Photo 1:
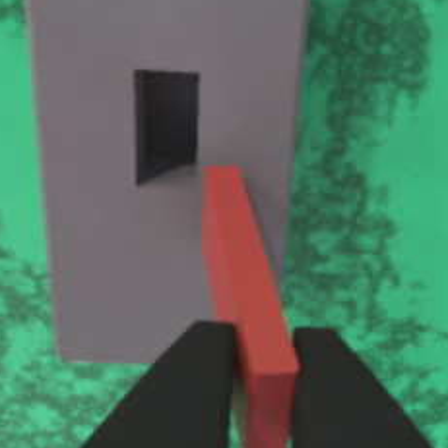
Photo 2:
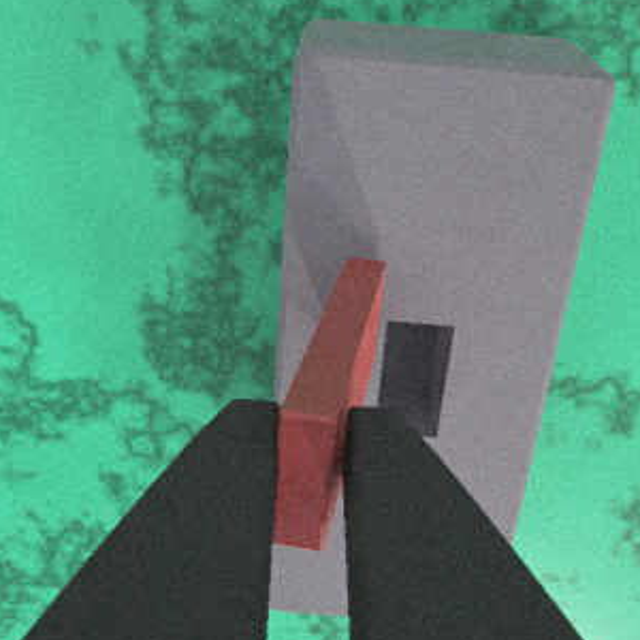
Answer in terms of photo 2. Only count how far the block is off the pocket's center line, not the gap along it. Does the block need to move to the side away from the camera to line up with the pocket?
Yes

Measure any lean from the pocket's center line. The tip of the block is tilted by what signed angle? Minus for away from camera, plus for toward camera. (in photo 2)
-6°

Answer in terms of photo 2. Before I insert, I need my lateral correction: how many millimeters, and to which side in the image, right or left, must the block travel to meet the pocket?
8.9 mm, right

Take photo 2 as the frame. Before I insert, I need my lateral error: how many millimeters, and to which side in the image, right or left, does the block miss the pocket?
8.9 mm, left

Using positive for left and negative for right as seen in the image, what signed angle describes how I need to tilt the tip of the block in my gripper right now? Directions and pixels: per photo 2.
7°

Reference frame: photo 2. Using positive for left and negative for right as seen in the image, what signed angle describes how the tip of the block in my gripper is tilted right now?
-7°

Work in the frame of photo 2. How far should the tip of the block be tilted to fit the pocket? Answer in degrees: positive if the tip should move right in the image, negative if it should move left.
-7°
